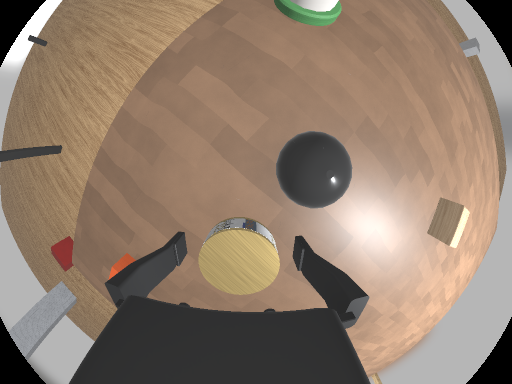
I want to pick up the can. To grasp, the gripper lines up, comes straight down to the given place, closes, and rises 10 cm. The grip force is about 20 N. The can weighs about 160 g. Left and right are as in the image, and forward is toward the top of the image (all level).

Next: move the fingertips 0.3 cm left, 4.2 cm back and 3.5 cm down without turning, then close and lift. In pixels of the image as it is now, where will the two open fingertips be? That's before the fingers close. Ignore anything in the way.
[199, 260] and [281, 263]

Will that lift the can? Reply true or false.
true

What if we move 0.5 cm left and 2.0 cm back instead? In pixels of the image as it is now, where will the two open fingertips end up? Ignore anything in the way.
[185, 260] and [286, 265]

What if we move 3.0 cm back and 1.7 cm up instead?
[186, 281] and [294, 285]

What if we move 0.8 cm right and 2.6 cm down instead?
[202, 230] and [296, 233]

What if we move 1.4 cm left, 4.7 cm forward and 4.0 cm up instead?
[137, 204] and [291, 210]

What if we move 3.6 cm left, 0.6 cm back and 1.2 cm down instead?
[159, 239] and [252, 246]

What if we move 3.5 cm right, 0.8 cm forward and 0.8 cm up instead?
[222, 240] and [335, 239]

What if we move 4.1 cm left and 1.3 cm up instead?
[141, 245] and [245, 256]
